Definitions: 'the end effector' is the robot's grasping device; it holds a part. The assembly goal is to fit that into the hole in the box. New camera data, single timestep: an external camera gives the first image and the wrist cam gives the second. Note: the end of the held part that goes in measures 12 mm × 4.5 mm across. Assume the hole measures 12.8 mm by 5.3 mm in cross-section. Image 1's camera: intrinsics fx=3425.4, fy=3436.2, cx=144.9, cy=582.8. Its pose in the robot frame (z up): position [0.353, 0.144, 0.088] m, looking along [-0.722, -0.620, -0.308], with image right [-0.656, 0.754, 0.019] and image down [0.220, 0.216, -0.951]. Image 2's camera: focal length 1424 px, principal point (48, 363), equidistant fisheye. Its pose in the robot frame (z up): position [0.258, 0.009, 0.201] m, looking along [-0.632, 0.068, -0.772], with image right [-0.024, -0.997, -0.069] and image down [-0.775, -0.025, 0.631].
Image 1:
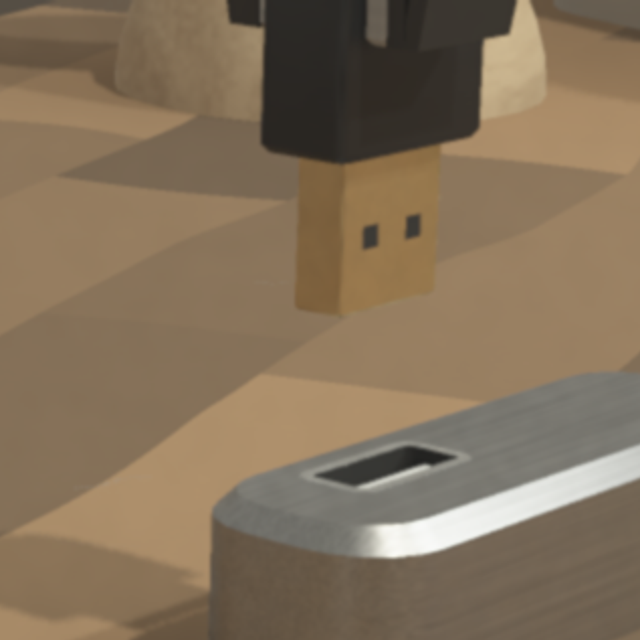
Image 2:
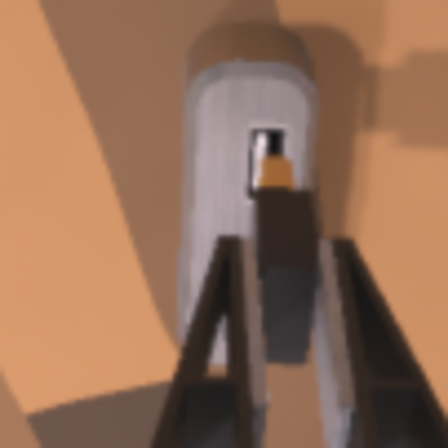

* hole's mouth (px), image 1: (386, 466)
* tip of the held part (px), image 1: (365, 301)
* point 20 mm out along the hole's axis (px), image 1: (396, 213)
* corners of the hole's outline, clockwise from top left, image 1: (308, 476), (408, 444), (462, 457), (363, 490)
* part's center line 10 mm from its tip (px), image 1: (370, 170)
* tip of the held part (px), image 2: (272, 193)
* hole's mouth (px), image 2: (265, 164)
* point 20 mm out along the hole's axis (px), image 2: (273, 238)
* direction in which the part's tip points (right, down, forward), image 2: [0.07, -0.63, 0.77]
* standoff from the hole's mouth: 1.37 cm
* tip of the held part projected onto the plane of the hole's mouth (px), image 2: (267, 144)
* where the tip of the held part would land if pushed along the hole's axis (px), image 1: (358, 475)

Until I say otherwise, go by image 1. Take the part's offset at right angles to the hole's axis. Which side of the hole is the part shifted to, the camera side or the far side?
The camera side, 2.8 mm.

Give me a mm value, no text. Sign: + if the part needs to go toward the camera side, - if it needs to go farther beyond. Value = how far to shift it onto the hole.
-2.8

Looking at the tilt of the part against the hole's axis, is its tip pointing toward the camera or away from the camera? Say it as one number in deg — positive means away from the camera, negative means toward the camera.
0.0

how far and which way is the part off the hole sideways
2.1 mm left

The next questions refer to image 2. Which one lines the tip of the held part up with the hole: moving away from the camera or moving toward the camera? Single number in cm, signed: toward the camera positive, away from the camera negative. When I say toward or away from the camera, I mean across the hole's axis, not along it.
-0.35
